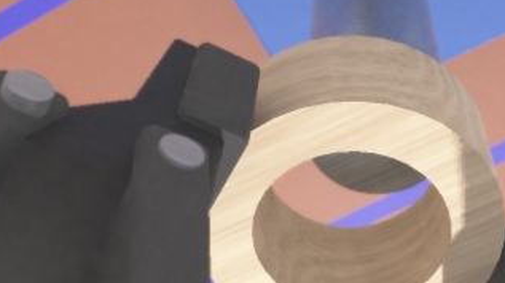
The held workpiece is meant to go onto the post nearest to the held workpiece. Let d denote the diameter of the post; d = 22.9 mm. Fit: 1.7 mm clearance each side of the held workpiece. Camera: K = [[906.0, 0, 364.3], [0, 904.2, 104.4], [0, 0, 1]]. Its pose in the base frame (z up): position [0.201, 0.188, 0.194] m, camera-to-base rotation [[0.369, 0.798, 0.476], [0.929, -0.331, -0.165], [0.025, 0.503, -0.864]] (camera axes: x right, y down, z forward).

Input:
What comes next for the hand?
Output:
Move the held workpiece 5 mm right. Then slide it straight on.
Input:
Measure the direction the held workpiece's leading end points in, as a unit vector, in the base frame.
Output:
[0.00, 0.00, -1.00]
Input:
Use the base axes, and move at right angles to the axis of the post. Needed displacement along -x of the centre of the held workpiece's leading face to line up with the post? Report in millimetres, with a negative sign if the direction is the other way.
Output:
0
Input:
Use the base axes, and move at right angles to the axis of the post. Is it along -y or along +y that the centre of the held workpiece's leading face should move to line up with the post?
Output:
+y
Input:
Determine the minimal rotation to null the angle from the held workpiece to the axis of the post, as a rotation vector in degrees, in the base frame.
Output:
[0, 0, 0]
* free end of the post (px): (379, 133)
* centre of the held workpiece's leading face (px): (350, 156)
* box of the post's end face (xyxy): [305, 68, 453, 193]
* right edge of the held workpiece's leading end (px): (485, 150)
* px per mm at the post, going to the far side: 5.5
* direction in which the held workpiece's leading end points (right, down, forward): [-0.03, -0.50, 0.86]
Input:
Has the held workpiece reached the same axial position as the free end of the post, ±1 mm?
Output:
no
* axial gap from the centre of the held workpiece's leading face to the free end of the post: 4 mm
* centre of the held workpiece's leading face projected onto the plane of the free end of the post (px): (349, 141)
